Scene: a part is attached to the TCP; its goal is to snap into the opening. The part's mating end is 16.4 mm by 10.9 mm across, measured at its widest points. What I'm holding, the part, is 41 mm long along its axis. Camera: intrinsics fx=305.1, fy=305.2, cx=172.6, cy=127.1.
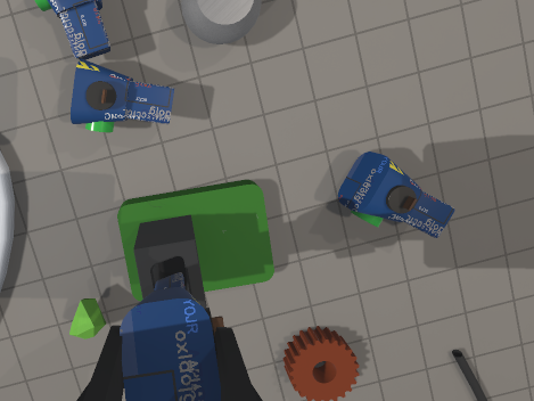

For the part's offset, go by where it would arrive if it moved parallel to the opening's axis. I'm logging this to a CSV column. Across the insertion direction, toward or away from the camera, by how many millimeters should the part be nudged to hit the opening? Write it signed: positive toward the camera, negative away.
1.7
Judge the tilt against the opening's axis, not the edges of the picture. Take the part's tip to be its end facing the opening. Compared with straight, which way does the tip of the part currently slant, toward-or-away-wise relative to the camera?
Away from the camera
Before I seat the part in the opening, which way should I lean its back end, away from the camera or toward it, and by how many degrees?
Away from the camera, by 14 degrees.
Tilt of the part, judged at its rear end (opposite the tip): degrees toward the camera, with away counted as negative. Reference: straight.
14°
